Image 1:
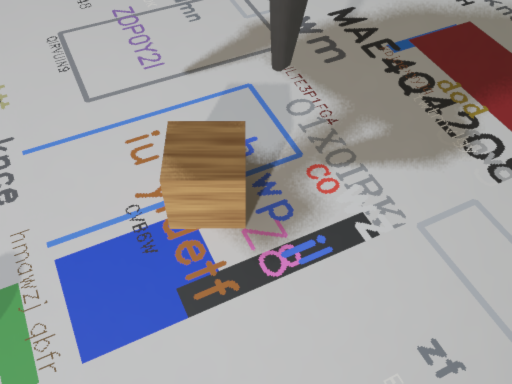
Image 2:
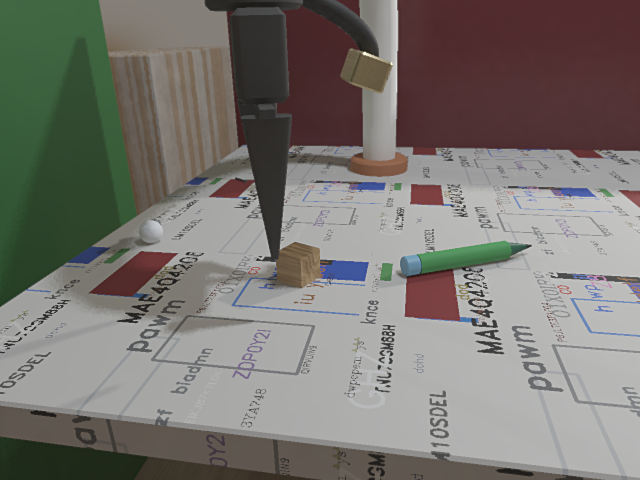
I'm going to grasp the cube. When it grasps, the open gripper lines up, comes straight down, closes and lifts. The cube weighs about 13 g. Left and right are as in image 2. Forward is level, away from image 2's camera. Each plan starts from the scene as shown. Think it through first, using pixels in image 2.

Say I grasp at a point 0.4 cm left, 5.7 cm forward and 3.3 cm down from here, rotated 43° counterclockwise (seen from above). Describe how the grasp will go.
Open fingertips: (244, 239) and (305, 257)
Their height above the table: 2.1 cm
Way in: a finger hits the cube at (309, 250).
Answer: A finger hits the cube on the way in.

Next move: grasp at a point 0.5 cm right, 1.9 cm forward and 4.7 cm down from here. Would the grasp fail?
Open fingertips: (277, 261) and (286, 301)
Their height above the table: 0.7 cm
Way in: clear.
The fingers overlap it by 2.1 cm from their tips.
They meet a corner or a slope.
That's too steep for friction to hold.
Answer: Yes.

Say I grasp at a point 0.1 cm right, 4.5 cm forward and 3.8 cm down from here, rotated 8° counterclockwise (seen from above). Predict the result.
Open fingertips: (268, 242) and (288, 275)
Their height above the table: 1.6 cm
Way in: clear.
The fingers overlap it by 1.2 cm from their tips.
They only catch its edge, so the first finger pushes it aside.
Answer: A finger catches its edge, and pushes it aside.

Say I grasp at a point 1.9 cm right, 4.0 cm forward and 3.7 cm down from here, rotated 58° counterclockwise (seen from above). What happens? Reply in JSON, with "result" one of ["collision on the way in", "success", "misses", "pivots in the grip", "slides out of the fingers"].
Open fingertips: (259, 253) and (336, 264)
Their height above the table: 1.7 cm
Way in: clear.
The fingers overlap it by 1.1 cm from their tips.
Width at the pads: 2.8 cm
Once gripped, the pads press on it about 10° from head-on.
Weight: about 13 g
Center of mass: (298, 264), 0.5 cm horizontally from the middle of where it's gripped
The pads can hold that.
Answer: {"result": "success"}

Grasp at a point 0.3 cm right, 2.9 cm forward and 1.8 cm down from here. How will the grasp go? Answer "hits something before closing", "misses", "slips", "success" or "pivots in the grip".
Open fingertips: (274, 229) and (283, 263)
Their height above the table: 3.5 cm
Way in: clear.
Between the pads: nothing. They close 0.7 cm short of it.
Answer: misses

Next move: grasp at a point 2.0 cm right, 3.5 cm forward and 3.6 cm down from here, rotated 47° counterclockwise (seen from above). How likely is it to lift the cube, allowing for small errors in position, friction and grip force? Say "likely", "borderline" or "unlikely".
Open fingertips: (265, 251) and (335, 269)
Their height above the table: 1.8 cm
Way in: clear.
The fingers overlap it by 1.0 cm from their tips.
Width at the pads: 2.7 cm
Once gripped, the pads press on it head-on.
Weight: about 13 g
Center of mass: (298, 264), 0.1 cm horizontally from the middle of where it's gripped
The pads can hold that.
Answer: likely

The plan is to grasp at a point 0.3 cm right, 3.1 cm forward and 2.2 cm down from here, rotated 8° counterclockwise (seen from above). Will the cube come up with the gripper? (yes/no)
Open fingertips: (268, 233) and (289, 265)
Their height above the table: 3.1 cm
Way in: clear.
Between the pads: nothing. They close 0.3 cm short of it.
Answer: no
